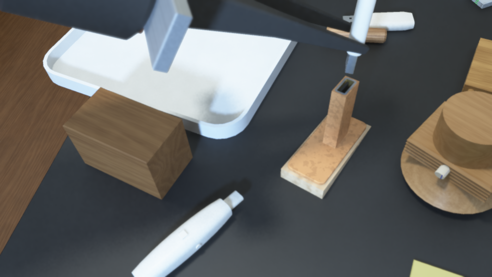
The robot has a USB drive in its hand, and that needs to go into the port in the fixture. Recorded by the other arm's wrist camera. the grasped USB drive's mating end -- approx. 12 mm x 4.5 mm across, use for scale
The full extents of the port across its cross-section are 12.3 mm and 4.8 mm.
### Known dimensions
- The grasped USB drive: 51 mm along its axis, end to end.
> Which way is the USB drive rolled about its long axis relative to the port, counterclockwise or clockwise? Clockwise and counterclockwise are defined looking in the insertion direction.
counterclockwise
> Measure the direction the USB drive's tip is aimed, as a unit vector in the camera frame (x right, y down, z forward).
[-0.07, 0.75, 0.66]
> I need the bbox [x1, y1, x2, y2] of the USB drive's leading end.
[344, 61, 353, 74]
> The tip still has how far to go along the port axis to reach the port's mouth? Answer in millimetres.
6.8 mm
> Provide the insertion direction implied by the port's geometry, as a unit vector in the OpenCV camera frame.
[0.00, 0.69, 0.72]
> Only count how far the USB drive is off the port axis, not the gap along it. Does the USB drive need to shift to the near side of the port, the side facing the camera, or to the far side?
near
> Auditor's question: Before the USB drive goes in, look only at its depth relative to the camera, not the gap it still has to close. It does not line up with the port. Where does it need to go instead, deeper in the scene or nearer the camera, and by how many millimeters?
Nearer the camera, 7.6 mm
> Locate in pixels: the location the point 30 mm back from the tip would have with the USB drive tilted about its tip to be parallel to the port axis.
(359, 20)
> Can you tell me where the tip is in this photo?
(349, 67)
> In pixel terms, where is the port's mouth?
(345, 86)
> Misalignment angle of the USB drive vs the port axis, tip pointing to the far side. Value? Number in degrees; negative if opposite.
-6.0
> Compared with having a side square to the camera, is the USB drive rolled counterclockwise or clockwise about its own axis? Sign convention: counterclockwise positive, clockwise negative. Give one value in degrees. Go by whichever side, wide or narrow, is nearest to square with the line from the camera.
5.5
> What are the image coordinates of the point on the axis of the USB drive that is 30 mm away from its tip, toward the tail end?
(362, 17)
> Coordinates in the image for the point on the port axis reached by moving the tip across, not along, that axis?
(347, 76)
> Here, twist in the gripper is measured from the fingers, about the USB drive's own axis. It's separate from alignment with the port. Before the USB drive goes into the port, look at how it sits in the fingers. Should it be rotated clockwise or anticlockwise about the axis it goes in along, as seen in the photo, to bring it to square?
It should be rotated anticlockwise.
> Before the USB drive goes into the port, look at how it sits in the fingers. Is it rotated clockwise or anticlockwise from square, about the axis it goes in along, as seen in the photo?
It's rotated clockwise from square.
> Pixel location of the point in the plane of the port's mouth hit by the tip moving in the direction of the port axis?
(347, 77)
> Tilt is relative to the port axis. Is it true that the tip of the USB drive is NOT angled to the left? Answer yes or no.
no
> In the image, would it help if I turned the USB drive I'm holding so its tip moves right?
Yes
